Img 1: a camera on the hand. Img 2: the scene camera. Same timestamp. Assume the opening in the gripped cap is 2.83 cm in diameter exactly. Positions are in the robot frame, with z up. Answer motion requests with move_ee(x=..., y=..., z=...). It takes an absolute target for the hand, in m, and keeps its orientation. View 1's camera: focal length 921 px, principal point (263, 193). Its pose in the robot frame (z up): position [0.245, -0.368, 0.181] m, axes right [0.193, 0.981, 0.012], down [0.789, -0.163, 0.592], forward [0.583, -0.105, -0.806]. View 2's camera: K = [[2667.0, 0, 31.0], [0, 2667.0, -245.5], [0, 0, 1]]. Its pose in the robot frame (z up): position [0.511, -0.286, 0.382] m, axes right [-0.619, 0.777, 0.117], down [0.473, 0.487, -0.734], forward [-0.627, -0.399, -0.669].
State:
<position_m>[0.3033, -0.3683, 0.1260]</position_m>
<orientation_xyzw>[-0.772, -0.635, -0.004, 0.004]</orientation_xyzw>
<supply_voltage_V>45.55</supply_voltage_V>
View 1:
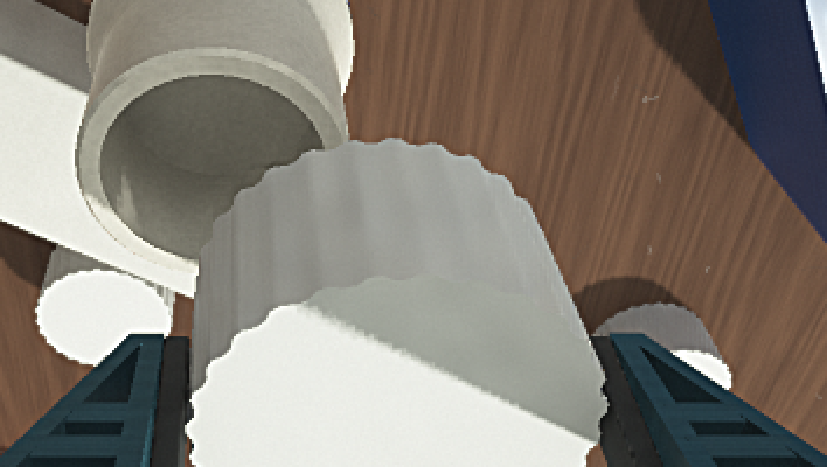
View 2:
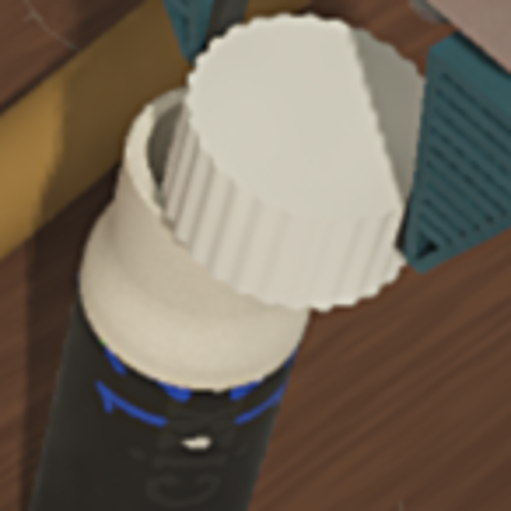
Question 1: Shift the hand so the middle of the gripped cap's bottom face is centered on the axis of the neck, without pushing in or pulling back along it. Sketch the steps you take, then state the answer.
Now at [0.3033, -0.3683, 0.1260]
Move by [-0.0084, -0.0134, 0.0000]
x: 0.3033 - 0.0084 = 0.2949
y: -0.3683 - 0.0134 = -0.3817
z: 0.1260 + 0.0000 = 0.1260
Answer: move_ee(x=0.2949, y=-0.3817, z=0.1260)
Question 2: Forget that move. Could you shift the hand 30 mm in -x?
move_ee(x=0.2733, y=-0.3683, z=0.1260)
